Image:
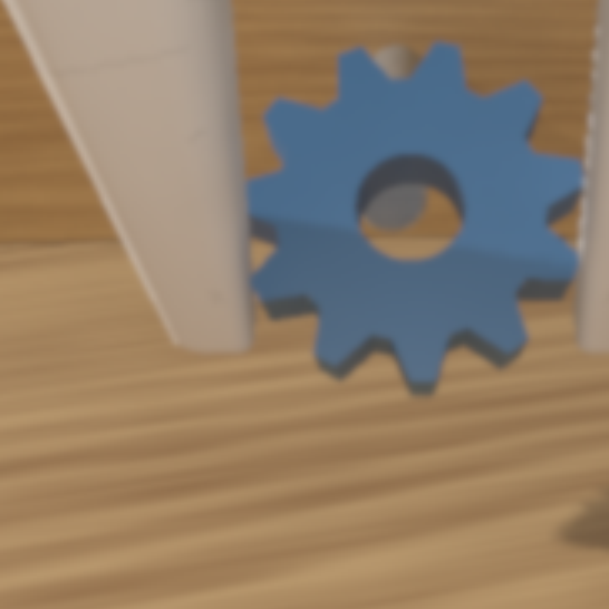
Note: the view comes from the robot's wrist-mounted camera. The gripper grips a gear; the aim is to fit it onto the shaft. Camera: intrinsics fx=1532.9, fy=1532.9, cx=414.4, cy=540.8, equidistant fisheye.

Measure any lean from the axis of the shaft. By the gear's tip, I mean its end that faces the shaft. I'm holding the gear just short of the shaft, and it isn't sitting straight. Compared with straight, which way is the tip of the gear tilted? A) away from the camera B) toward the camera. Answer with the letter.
A

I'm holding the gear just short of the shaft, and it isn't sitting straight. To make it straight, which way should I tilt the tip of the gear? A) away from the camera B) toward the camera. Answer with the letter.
B

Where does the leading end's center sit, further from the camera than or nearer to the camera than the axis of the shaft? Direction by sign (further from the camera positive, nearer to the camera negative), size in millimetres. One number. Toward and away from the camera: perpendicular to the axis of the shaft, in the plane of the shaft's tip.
-0.4

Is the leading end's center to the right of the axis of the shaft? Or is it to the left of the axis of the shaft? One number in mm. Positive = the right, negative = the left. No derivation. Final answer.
1.7

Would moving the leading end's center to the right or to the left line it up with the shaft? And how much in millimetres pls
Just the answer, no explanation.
1.7 mm left

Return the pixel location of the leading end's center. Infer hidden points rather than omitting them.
[410, 233]

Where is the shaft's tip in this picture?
[391, 199]

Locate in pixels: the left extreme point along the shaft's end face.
[359, 198]

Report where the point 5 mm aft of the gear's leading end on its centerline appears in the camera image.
[410, 218]

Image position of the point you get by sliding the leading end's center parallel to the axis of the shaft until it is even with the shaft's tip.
[410, 195]

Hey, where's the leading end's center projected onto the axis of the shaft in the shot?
[389, 237]
